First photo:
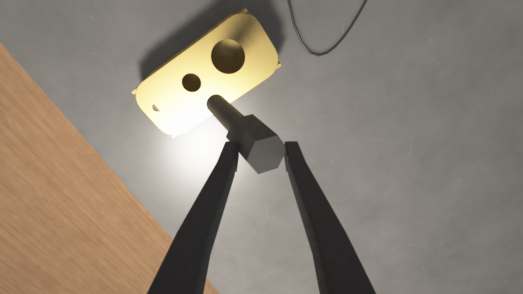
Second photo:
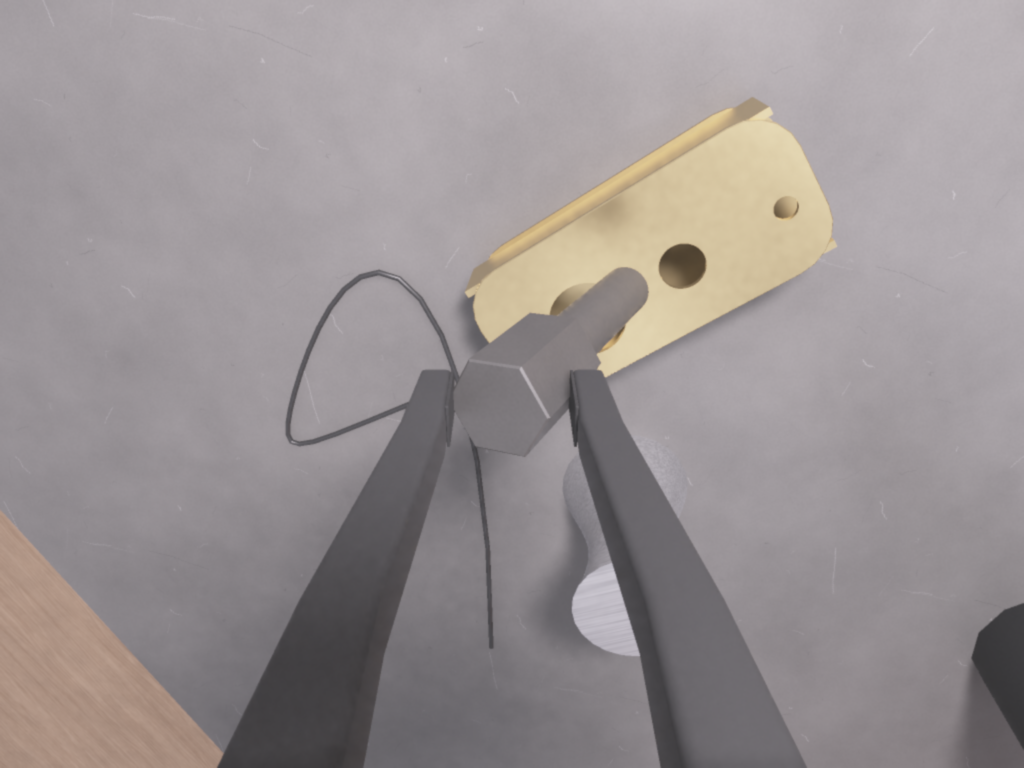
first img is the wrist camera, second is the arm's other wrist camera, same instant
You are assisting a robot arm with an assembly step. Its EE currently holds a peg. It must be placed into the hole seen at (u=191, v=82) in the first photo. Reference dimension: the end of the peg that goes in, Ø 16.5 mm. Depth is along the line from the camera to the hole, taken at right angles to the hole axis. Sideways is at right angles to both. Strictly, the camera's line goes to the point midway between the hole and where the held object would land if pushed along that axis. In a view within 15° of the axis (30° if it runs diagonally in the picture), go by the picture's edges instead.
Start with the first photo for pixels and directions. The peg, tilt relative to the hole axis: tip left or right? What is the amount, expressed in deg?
Left, 20 degrees
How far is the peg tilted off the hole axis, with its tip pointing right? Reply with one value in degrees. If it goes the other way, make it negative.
-20
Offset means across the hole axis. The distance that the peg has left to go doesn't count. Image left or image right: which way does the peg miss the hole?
Image right
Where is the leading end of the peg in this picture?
(215, 103)
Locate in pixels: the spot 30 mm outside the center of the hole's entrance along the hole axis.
(187, 92)
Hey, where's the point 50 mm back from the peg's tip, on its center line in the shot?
(237, 125)
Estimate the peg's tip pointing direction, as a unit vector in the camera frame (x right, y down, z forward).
[-0.44, -0.43, 0.79]
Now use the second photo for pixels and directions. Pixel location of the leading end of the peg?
(625, 290)
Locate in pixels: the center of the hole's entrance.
(682, 266)
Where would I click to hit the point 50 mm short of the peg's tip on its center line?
(571, 340)
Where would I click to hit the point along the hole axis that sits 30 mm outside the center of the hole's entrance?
(692, 292)
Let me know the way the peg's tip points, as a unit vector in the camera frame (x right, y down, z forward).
[0.44, -0.39, 0.81]
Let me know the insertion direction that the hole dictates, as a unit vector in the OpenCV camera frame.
[0.08, -0.45, 0.89]
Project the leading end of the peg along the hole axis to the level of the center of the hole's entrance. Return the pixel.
(619, 250)
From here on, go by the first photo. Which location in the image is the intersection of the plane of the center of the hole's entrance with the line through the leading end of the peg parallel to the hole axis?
(218, 88)
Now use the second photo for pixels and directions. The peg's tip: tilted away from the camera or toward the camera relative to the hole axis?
Away
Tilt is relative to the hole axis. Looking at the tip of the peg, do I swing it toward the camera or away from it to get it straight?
Toward
